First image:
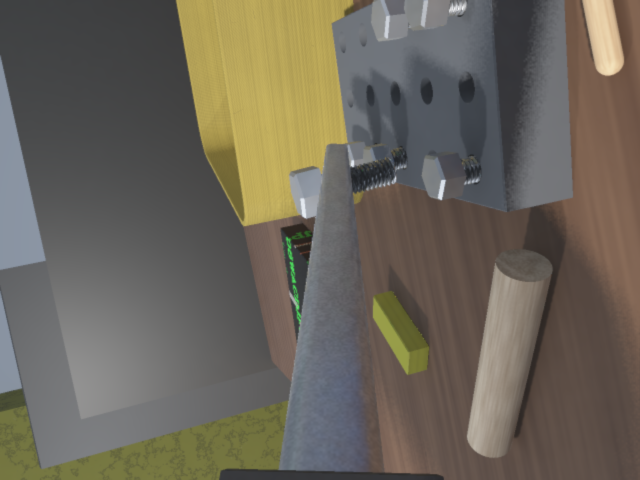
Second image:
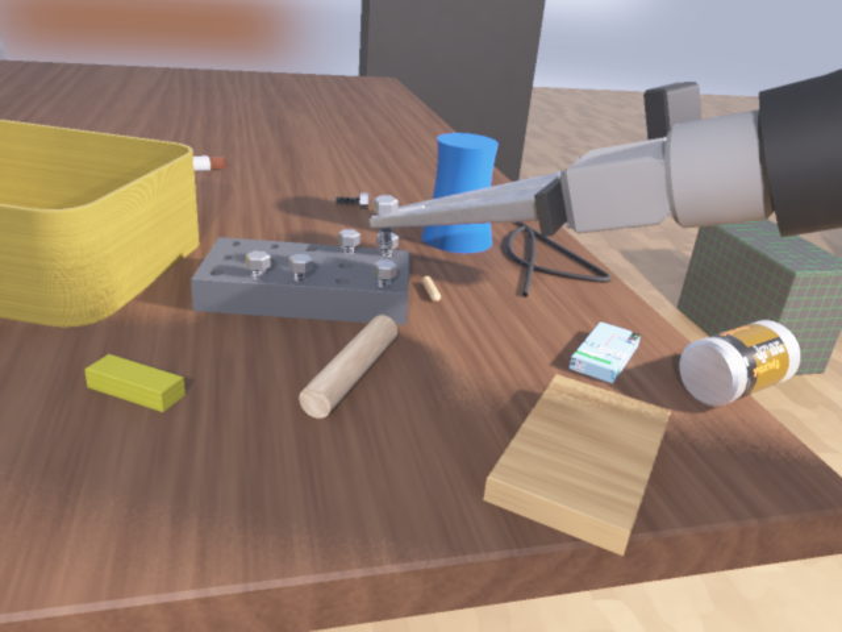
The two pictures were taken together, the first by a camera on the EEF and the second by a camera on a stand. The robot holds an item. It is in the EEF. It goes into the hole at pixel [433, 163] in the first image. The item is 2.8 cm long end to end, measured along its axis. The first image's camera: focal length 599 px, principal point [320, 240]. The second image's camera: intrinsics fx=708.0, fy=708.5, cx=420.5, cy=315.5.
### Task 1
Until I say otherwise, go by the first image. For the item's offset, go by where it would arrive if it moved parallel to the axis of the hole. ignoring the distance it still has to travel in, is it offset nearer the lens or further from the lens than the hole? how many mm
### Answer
nearer the lens, 24.8 mm

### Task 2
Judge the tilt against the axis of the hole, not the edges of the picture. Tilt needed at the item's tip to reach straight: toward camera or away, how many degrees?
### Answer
Away, 3°

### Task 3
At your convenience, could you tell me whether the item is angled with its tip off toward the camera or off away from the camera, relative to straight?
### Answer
Toward

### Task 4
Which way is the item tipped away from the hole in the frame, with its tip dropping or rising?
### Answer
rising

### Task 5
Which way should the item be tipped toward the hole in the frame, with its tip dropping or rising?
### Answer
dropping
